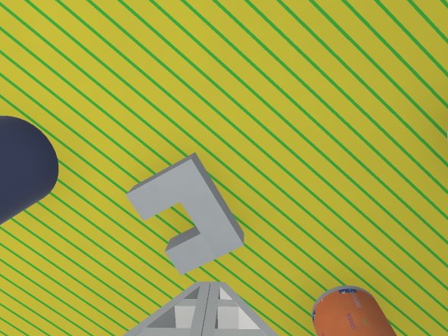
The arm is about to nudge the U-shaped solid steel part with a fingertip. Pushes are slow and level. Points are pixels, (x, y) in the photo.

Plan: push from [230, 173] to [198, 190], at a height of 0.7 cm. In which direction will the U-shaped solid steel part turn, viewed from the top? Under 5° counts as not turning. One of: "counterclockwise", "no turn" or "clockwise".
counterclockwise
